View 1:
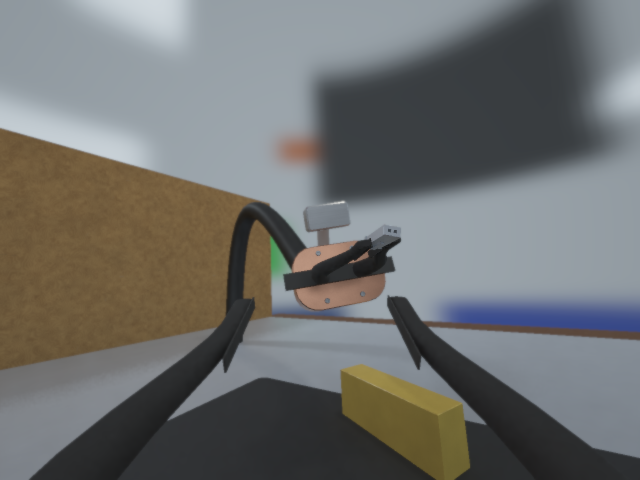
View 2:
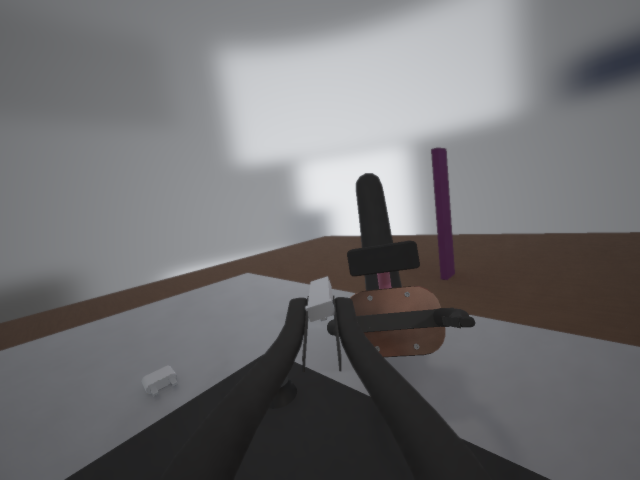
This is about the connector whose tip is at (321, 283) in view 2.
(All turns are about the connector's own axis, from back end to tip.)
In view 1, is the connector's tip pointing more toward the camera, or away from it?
Toward
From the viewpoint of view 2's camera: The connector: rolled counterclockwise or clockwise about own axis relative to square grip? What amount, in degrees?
Counterclockwise, 18 deg
